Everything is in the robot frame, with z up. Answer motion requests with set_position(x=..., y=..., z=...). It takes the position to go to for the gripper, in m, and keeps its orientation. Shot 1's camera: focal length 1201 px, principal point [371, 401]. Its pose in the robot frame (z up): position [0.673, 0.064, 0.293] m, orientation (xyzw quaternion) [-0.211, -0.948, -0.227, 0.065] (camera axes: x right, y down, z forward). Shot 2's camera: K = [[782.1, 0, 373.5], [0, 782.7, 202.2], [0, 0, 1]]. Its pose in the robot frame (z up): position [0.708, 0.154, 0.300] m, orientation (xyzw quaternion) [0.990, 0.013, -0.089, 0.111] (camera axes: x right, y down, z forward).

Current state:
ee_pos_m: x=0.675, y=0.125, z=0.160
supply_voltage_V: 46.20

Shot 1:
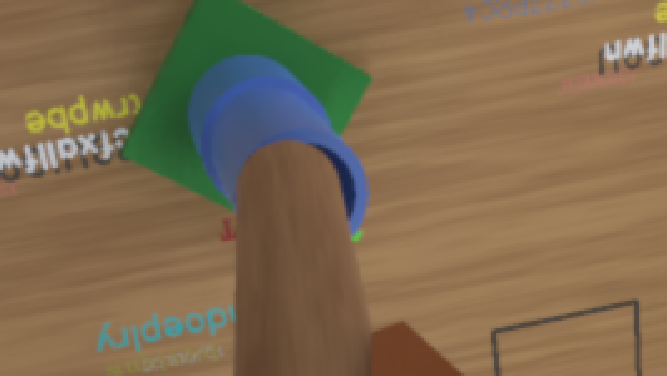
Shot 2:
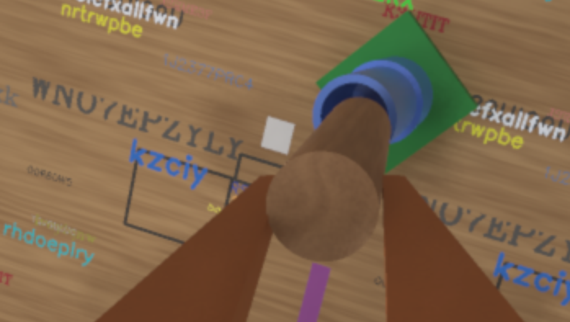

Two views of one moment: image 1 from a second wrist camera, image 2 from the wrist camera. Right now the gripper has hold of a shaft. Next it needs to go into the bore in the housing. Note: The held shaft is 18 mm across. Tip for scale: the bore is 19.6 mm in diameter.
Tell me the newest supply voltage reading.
46.20 V
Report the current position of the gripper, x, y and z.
x=0.675, y=0.125, z=0.160
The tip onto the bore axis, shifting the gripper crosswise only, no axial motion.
set_position(x=0.673, y=0.128, z=0.160)
